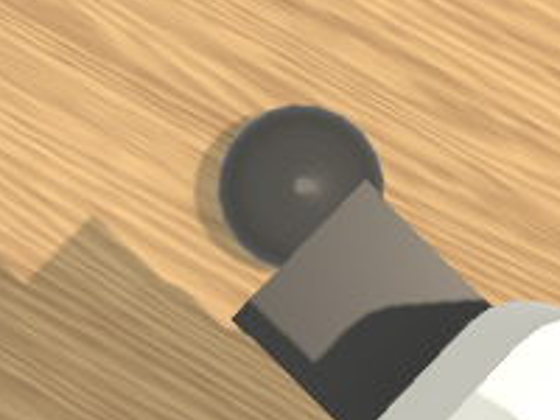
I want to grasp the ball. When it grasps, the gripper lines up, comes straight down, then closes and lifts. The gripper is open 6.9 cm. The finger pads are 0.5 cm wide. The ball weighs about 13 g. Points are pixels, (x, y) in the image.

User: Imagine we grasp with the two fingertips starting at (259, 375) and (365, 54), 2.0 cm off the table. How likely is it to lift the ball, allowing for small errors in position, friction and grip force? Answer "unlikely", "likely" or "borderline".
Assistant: borderline
